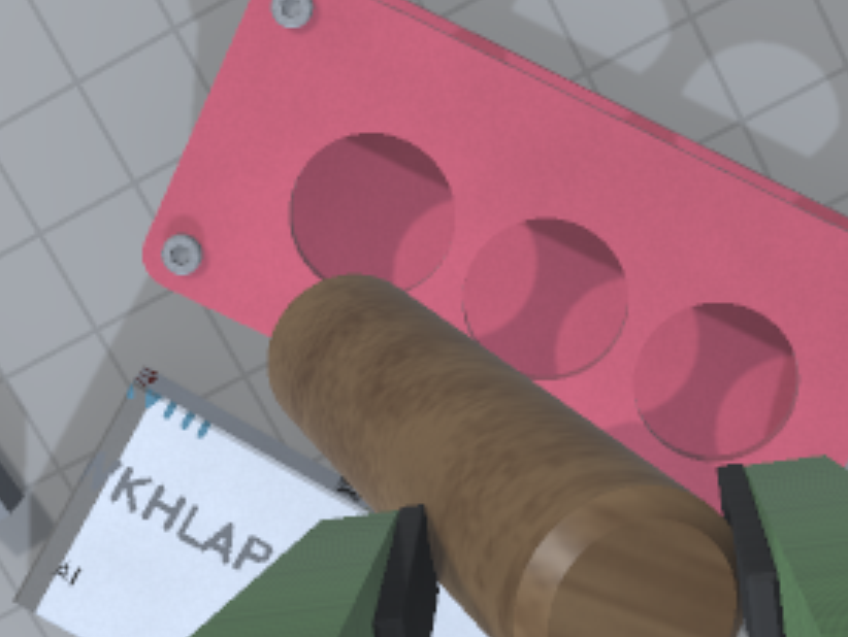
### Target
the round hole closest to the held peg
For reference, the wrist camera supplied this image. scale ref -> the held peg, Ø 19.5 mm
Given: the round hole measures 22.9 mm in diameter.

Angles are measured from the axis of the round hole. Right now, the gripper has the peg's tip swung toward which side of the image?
Left
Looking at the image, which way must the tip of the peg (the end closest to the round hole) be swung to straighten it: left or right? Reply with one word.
right
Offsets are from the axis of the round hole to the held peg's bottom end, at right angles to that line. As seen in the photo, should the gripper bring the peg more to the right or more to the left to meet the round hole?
It should bring it more to the left.
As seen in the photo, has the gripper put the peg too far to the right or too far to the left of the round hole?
It has put it too far to the right.
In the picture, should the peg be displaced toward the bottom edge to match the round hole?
No
